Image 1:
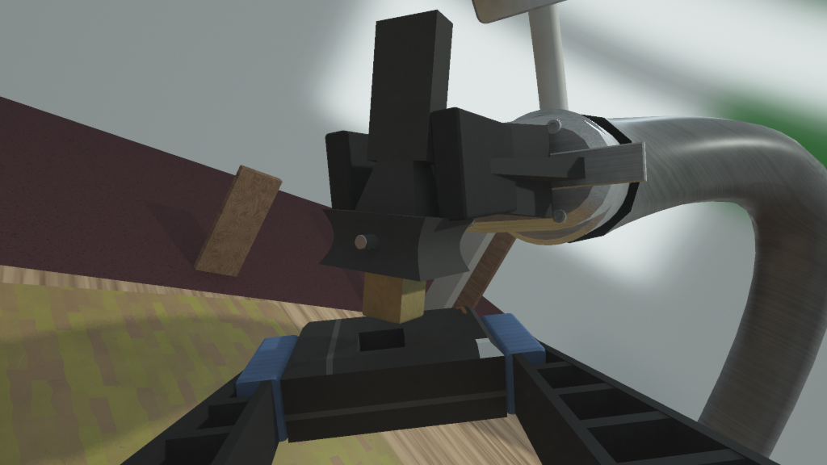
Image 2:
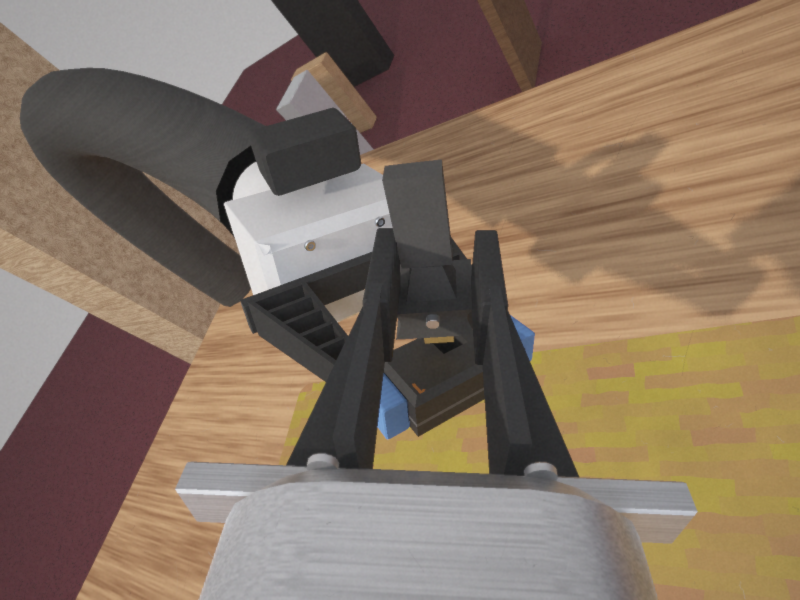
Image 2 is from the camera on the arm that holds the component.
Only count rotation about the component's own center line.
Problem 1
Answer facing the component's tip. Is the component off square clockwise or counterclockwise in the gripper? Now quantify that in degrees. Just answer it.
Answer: 0°
